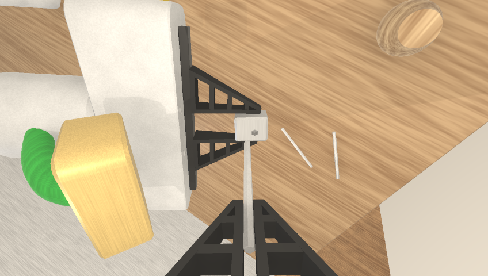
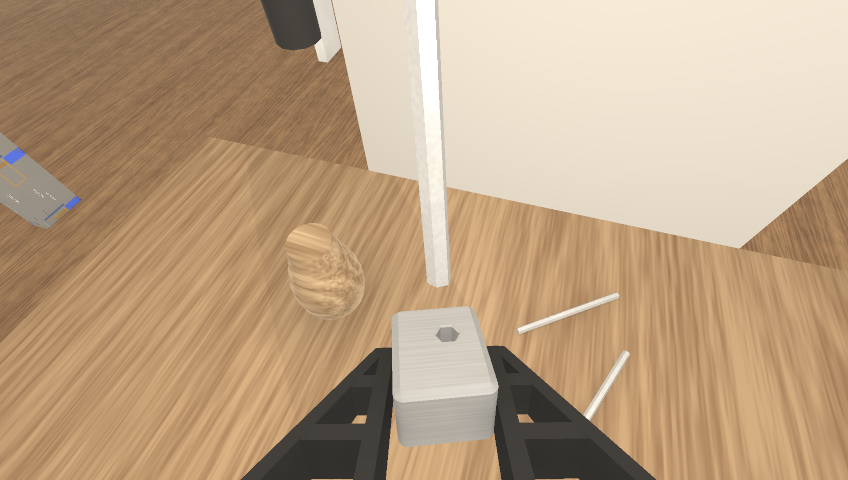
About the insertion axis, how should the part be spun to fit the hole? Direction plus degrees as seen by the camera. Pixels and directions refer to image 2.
CW 11.6°
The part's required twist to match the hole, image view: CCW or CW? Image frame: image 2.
CW
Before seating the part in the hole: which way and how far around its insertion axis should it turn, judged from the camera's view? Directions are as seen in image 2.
clockwise 11.6°
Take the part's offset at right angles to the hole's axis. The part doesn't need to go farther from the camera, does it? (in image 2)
Yes, it does.
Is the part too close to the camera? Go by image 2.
Yes.
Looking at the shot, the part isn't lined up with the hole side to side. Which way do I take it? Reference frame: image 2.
Right
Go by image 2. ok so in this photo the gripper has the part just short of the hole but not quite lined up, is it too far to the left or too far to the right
too far to the left
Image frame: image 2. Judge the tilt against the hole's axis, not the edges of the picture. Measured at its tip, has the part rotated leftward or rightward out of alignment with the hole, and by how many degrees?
Rightward, 2.2°
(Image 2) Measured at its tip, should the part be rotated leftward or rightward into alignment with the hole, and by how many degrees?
Leftward, 2.2°
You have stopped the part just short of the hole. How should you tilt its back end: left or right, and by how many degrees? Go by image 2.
Right, 2.2°
